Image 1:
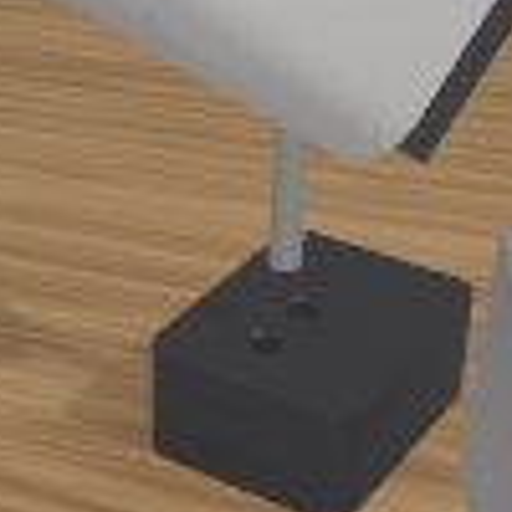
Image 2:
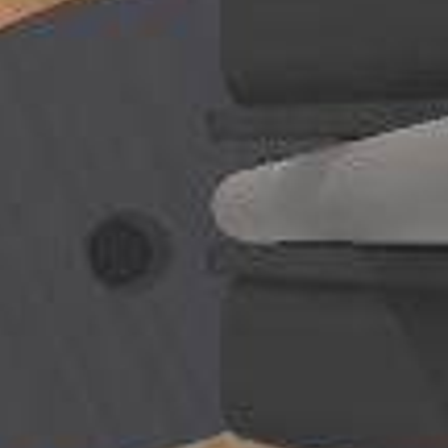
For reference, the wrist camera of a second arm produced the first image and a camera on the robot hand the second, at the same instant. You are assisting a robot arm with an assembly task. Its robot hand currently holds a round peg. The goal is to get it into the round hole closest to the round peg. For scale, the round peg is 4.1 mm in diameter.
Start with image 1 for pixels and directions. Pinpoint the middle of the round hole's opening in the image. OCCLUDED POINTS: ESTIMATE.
(266, 342)
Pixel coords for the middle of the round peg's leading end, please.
(284, 262)
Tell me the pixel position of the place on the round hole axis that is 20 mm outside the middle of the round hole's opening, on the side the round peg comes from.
(273, 198)
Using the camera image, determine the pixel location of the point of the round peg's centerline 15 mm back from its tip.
(290, 150)
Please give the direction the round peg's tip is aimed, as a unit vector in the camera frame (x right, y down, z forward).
[-0.01, 0.84, 0.54]
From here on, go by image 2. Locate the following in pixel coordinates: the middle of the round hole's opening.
(279, 196)
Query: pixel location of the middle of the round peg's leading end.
(252, 206)
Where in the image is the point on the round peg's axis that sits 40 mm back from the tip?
(416, 184)
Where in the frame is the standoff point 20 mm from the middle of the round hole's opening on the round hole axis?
(342, 188)
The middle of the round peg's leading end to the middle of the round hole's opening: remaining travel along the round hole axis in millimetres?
10.1 mm
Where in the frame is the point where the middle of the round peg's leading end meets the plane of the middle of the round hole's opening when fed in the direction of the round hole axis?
(228, 208)
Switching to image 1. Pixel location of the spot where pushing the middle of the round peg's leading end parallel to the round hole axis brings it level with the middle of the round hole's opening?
(281, 332)
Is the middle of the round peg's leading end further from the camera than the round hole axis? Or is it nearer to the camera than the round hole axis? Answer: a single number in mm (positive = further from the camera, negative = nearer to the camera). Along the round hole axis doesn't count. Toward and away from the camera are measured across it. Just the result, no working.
2.3
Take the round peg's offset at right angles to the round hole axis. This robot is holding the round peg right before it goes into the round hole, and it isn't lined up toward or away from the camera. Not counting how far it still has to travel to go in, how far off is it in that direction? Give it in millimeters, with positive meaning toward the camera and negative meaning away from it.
-2.3 mm
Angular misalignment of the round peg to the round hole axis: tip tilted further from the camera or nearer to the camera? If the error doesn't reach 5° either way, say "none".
none
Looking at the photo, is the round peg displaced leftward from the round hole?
No
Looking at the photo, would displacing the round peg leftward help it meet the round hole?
Yes
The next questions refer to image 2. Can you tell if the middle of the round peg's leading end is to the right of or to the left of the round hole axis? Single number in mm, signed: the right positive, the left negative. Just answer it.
-2.8
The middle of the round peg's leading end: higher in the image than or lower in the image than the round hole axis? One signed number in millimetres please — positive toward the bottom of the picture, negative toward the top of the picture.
0.7
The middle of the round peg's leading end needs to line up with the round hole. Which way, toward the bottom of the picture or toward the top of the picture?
Up
